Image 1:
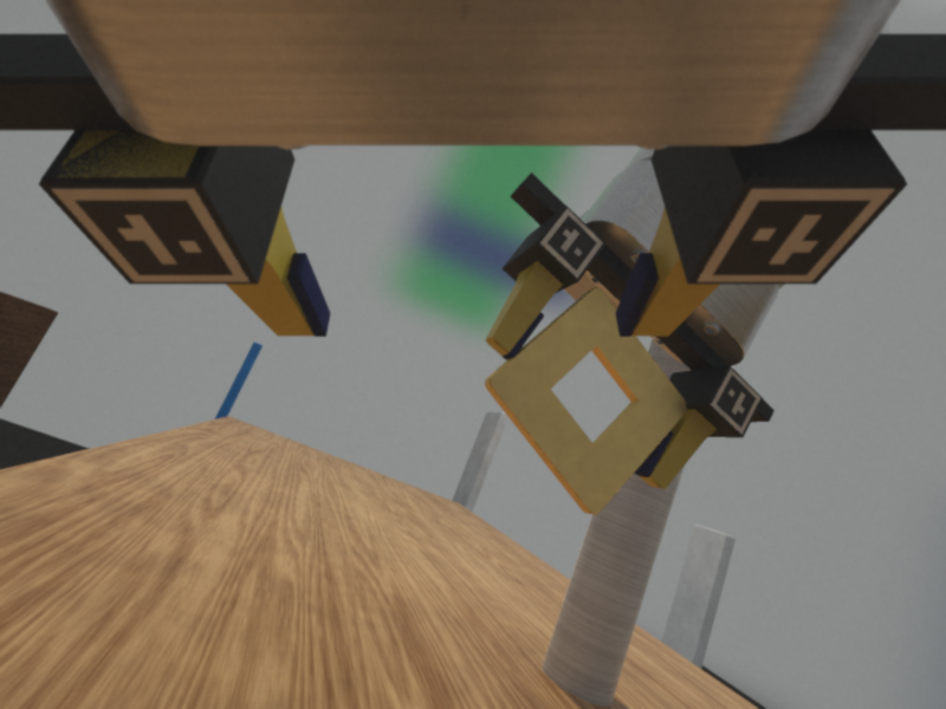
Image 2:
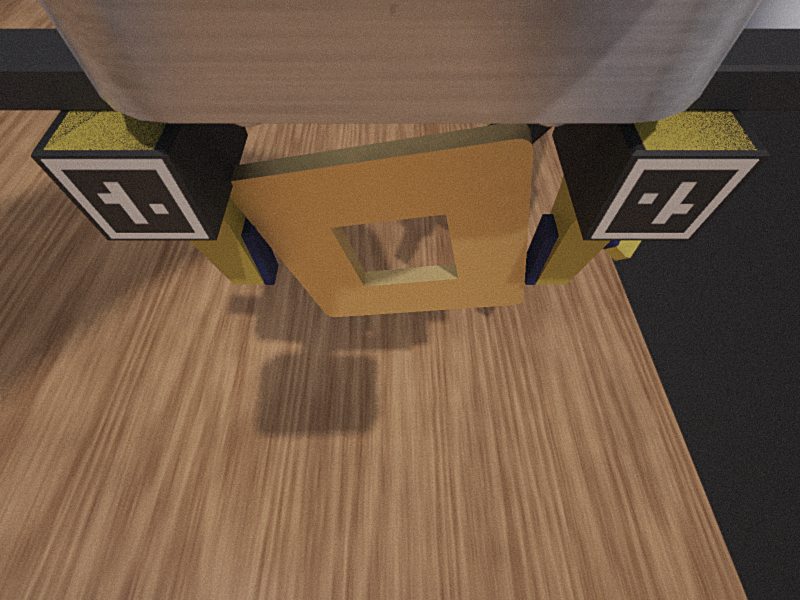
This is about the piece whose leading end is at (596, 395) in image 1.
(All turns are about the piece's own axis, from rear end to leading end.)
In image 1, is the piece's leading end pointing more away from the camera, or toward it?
toward
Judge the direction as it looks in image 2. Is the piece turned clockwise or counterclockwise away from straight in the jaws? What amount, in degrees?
13° counterclockwise
